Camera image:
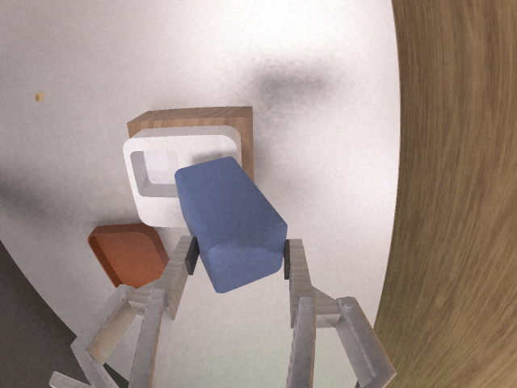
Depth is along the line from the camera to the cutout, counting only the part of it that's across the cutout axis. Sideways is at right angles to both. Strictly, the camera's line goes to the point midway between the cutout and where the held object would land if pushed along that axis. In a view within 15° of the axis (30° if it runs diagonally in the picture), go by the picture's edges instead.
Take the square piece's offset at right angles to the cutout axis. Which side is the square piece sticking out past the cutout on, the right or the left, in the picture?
right
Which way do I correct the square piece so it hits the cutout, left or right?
left
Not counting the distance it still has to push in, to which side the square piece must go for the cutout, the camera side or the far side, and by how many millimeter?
To the far side, 29.1 mm.
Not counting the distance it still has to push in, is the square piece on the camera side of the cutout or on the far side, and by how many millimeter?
On the camera side, 29.1 mm.
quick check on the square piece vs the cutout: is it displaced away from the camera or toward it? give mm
toward the camera, 29.1 mm
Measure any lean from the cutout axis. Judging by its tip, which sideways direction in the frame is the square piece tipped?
Left
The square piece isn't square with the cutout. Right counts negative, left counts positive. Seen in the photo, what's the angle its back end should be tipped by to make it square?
29.2°
